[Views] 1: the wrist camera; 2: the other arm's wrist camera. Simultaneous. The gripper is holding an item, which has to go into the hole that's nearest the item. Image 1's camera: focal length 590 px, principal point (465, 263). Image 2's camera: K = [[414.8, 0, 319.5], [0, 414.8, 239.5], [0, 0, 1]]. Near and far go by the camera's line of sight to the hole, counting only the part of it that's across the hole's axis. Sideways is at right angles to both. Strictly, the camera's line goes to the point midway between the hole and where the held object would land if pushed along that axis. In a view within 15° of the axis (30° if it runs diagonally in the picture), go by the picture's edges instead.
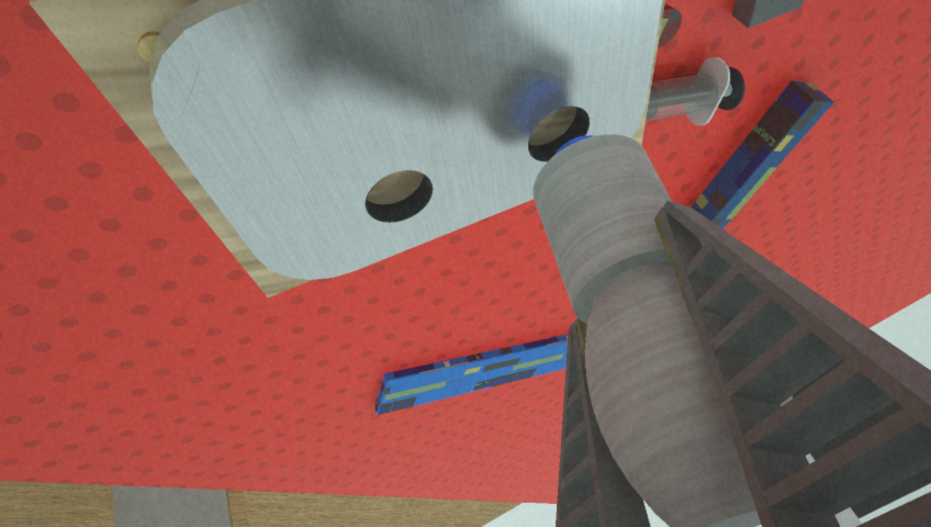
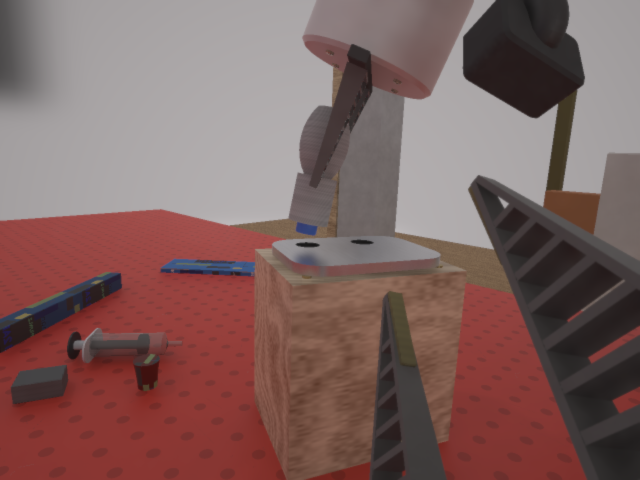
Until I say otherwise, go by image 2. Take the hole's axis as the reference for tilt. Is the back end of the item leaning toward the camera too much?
No
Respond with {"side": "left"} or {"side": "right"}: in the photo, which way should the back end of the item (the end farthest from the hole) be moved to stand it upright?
{"side": "left"}
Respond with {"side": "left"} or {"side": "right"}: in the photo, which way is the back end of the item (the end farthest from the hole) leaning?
{"side": "right"}
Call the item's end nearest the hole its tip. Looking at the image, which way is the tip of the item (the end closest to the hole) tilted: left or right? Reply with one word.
left
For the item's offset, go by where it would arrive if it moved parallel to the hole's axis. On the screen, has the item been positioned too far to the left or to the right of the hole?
It has been positioned too far to the left.
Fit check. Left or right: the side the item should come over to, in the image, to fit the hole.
Right
